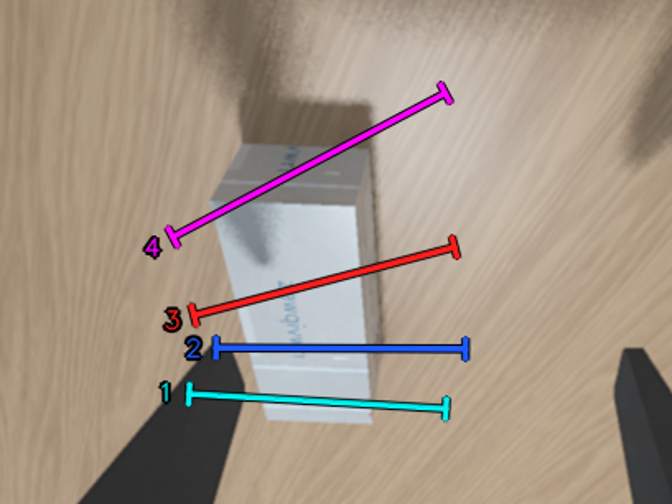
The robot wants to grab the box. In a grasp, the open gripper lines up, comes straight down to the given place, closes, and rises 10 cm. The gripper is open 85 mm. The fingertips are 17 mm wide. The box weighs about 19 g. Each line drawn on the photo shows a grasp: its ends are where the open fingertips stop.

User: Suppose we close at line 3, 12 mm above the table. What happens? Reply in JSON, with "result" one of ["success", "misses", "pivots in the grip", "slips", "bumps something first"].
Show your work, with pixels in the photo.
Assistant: Open fingertips: [193, 315] and [454, 247]
Way in: clear.
The fingers overlap it by 13 mm from their tips.
Width at the pads: 43 mm
Once gripped, the pads press on it about 5° from head-on.
Weight: about 19 g
Center of mass: [313, 297], 4 mm horizontally from the middle of where it's gripped
The pads can hold that.
Answer: {"result": "success"}
